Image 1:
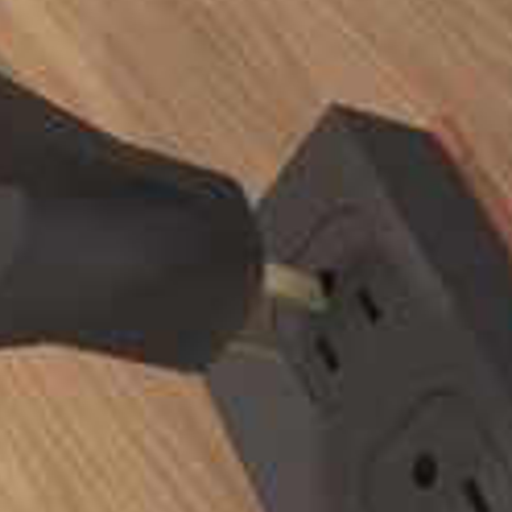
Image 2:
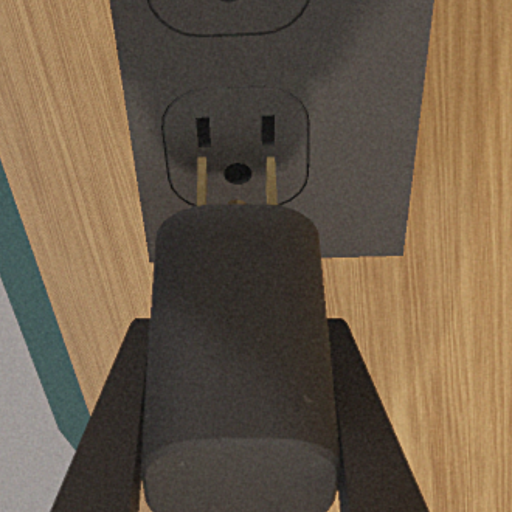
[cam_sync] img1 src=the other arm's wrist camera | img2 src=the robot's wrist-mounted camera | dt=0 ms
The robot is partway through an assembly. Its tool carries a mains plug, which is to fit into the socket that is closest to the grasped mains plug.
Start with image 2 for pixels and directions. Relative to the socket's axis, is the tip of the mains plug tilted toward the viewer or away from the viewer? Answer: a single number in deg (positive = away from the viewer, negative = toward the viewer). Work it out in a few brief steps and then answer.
If it were straight, the mains plug would be seen about 41° from end-on
It's seen about 48° from end-on
Its rear end leans 48 - 41 = 7° away from the viewer, so its tip points toward the viewer
=> -7

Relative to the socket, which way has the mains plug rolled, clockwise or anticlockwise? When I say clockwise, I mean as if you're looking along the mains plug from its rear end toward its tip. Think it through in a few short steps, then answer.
Across its tip, its midline runs from (199, 186) to (273, 185)
Matched to the socket, that would run from (199, 187) to (273, 184)
So it's rolled about 2° clockwise
=> Clockwise
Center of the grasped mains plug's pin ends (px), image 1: (293, 297)
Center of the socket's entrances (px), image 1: (336, 308)
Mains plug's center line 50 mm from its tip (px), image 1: (32, 227)
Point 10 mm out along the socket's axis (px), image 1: (293, 300)
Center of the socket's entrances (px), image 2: (236, 151)
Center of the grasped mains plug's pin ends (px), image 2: (236, 185)
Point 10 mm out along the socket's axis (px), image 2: (236, 184)
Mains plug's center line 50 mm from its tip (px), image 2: (239, 426)
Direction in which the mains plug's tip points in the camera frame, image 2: [-0.01, -0.74, 0.67]
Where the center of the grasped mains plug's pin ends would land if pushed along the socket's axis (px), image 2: (236, 153)
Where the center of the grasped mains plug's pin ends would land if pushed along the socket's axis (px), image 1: (335, 305)
